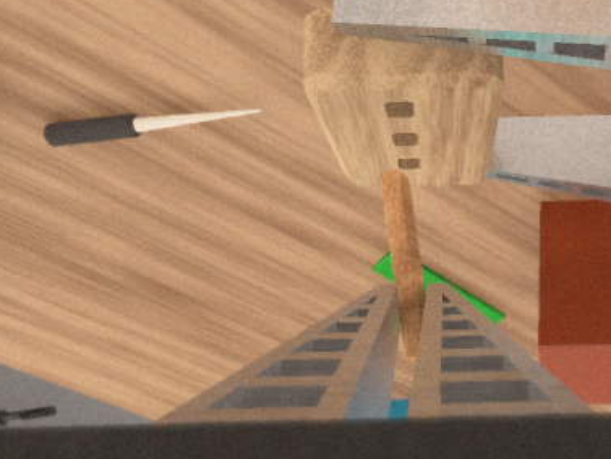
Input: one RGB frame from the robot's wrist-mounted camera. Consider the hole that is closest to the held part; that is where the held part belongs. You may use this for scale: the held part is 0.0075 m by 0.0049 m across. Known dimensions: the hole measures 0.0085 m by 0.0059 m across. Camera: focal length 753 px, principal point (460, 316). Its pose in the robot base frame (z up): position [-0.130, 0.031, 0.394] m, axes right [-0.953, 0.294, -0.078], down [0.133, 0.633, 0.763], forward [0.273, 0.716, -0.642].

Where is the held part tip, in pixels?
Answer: (394, 175)
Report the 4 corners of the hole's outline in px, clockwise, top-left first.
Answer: (391, 133), (417, 132), (419, 145), (394, 146)
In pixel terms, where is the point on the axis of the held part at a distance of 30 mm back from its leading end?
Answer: (412, 306)
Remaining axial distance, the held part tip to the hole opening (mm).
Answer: 9.4 mm
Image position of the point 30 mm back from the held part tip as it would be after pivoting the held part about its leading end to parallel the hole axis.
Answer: (396, 307)
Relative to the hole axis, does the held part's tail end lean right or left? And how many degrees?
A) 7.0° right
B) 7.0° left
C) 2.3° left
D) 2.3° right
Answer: A
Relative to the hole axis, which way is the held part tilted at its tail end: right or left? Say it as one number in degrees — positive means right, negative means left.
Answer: 7.0
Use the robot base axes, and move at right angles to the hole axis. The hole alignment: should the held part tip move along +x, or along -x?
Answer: -x
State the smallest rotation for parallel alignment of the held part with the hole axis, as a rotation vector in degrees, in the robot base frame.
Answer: [2, 5, -4]
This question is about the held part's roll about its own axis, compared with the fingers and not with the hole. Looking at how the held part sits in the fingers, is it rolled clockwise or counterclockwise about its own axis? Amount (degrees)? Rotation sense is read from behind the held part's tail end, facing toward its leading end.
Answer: counterclockwise, 15.8°
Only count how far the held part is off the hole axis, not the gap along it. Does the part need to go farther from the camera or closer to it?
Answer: Farther from the camera, by 3.2 mm.
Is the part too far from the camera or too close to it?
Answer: Too close to the camera, by 3.2 mm.
